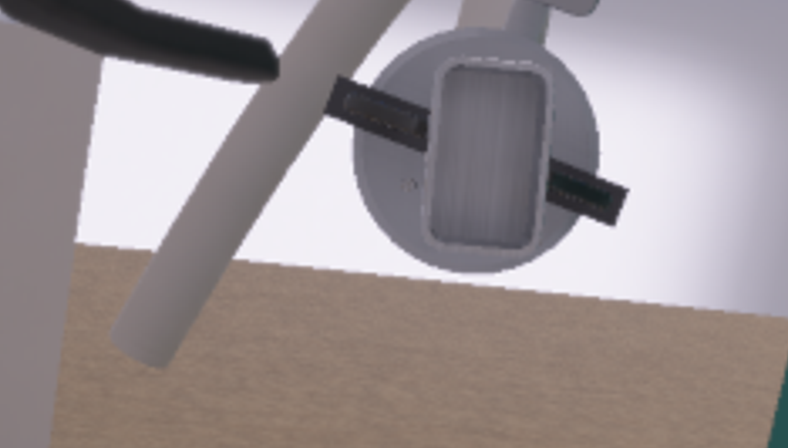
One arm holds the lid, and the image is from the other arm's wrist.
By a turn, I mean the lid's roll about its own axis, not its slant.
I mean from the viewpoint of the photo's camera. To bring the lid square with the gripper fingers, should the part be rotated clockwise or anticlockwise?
clockwise
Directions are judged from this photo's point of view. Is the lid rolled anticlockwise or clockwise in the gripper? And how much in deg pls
anticlockwise, 16 deg
